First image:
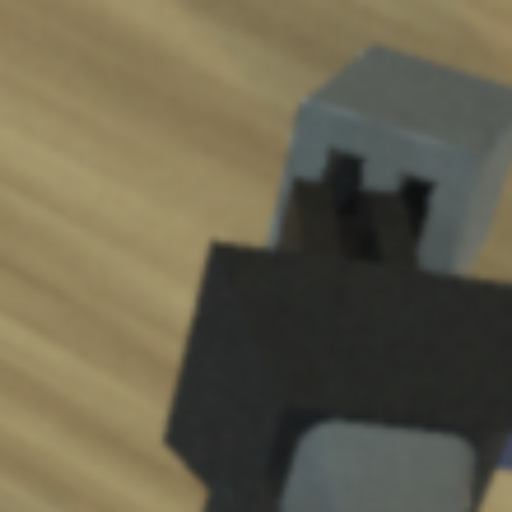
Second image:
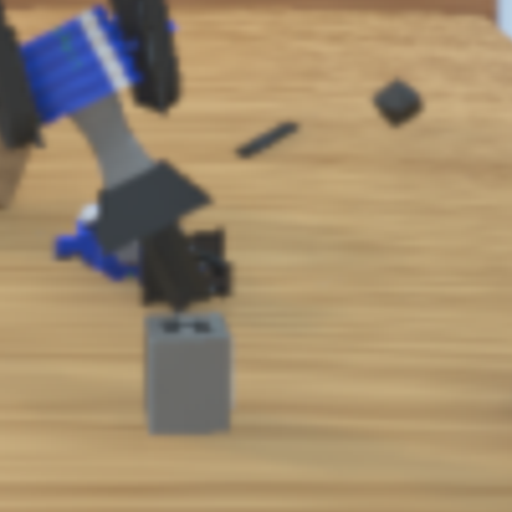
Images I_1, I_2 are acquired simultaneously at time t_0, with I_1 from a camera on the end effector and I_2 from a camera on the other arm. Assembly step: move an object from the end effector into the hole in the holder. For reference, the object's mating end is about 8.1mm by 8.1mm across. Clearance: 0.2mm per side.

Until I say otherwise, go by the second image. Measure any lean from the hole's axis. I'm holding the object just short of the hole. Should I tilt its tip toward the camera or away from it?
Away from the camera.
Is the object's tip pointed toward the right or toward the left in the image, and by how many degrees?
Toward the right, 26.3°
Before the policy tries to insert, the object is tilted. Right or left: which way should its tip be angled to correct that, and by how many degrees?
Left, 26.3 degrees
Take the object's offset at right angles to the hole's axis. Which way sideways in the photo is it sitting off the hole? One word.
right
